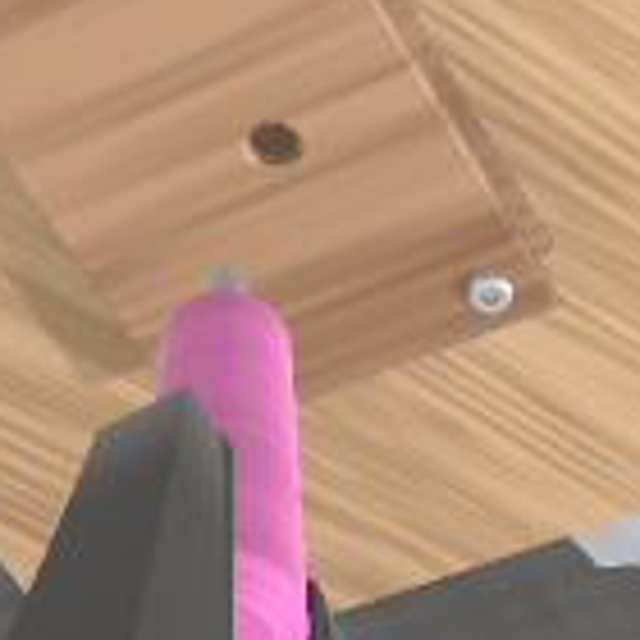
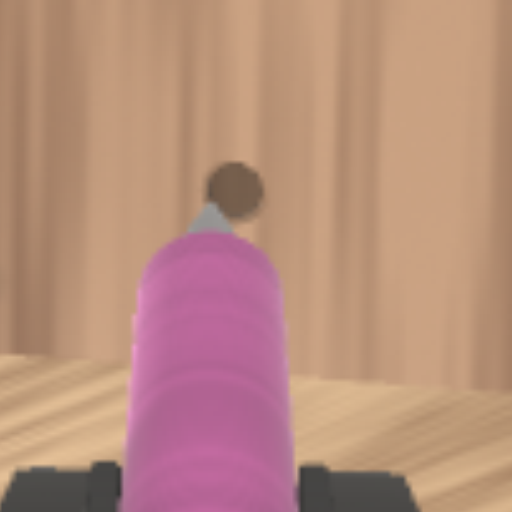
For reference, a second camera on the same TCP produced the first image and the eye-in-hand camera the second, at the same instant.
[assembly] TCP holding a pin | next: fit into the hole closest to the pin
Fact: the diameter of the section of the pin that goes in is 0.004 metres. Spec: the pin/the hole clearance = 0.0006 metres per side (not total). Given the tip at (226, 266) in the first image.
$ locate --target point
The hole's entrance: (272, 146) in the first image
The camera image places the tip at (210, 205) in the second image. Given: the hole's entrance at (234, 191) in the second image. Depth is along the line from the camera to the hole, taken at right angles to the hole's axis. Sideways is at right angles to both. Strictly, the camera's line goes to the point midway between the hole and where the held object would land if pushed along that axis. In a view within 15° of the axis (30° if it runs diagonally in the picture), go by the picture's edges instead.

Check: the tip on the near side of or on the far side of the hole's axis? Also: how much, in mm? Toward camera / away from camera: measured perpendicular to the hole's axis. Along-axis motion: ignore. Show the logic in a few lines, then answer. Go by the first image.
The first image: tip at (226, 266), hole at (272, 146)
The second image: tip at (210, 205), hole at (234, 191)
Let g be the gap along the axis, d the offset away from the first image's camera, and s the offset to the right in the first image
s ≈ -3.1 mm
In the first image it looks 11.1 mm out along the axis: 0.57 g + 0.82 d + 0.01 s = 11.1
In the second image it looks -1.2 mm across the axis (right is positive): -0.98 d - 0.18 s = -1.2
Solving: g = 16.9 mm, d = 1.8 mm
Final answer: 1.8 mm to the far side
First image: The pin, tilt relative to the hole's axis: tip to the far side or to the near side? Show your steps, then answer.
If it were straight, the pin would be seen about 39° from end-on
It's seen about 26° from end-on
Its back end leans 39 - 26 = 13° to the near side, so its tip points to the far side
Final answer: far side
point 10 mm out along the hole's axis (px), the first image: (266, 208)
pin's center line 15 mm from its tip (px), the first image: (225, 349)
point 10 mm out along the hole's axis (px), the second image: (218, 223)
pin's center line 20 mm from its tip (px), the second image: (210, 331)
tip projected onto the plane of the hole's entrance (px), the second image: (238, 152)
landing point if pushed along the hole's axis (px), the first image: (240, 157)
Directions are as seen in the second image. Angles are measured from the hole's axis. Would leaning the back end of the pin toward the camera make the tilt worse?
No
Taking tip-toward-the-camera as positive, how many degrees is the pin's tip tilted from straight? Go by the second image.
5 degrees
